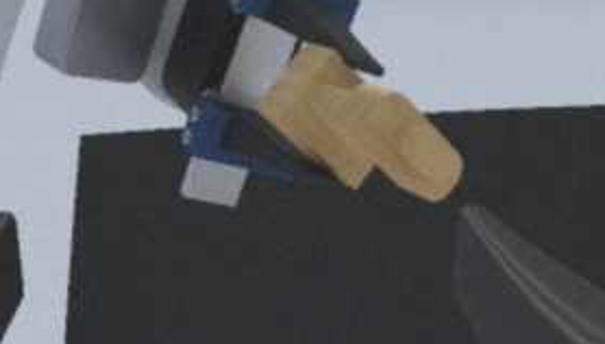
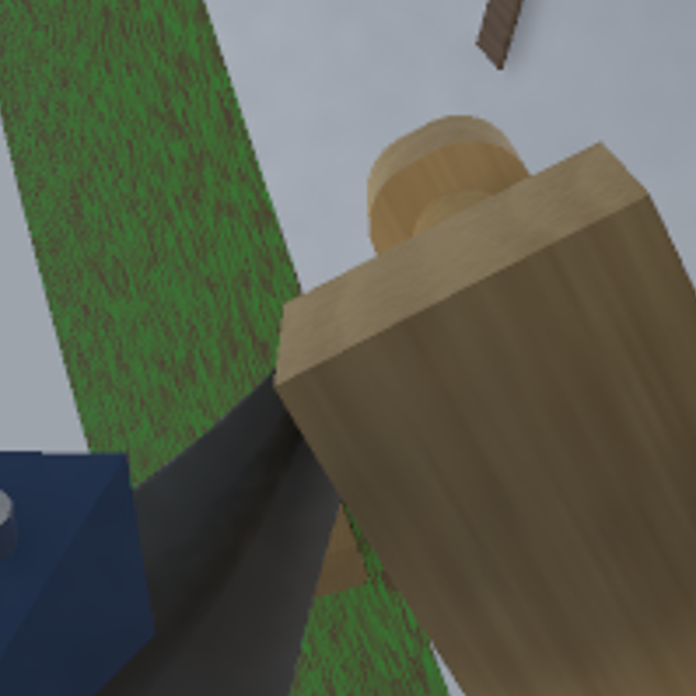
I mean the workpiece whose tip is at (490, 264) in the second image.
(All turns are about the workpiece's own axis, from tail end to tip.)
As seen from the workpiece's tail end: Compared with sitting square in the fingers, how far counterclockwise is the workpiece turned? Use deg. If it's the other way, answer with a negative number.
25
